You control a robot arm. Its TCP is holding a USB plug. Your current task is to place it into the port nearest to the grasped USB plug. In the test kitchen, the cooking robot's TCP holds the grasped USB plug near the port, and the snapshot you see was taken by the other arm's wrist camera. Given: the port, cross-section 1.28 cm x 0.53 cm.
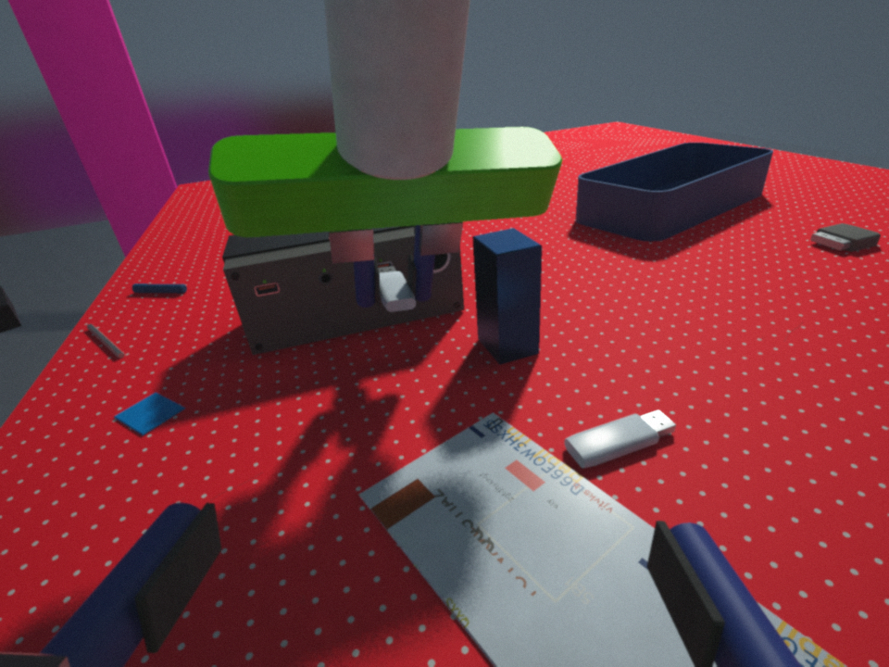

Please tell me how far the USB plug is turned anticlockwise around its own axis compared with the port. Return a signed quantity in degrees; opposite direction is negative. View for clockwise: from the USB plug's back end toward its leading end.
-5
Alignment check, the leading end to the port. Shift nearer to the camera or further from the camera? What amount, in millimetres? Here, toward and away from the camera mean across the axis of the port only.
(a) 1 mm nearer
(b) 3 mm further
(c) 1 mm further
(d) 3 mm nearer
b
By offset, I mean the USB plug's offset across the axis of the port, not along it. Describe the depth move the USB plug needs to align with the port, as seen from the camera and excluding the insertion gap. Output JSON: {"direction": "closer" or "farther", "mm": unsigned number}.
{"direction": "farther", "mm": 3}
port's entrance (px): (381, 267)
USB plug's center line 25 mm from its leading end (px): (391, 285)
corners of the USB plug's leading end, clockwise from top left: (374, 267), (393, 265), (394, 272), (375, 274)
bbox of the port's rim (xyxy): [371, 262, 391, 273]
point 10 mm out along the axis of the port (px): (384, 273)
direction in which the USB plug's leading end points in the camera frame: [-0.28, -0.48, 0.83]
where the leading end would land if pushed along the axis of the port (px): (381, 264)
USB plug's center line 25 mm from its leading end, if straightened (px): (391, 285)
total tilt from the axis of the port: 0°
